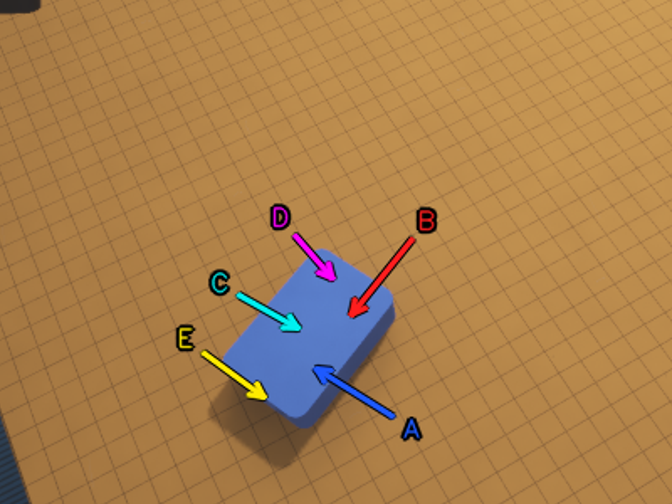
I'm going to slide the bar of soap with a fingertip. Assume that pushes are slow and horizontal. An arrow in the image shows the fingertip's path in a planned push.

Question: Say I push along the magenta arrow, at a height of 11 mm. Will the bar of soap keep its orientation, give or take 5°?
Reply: No
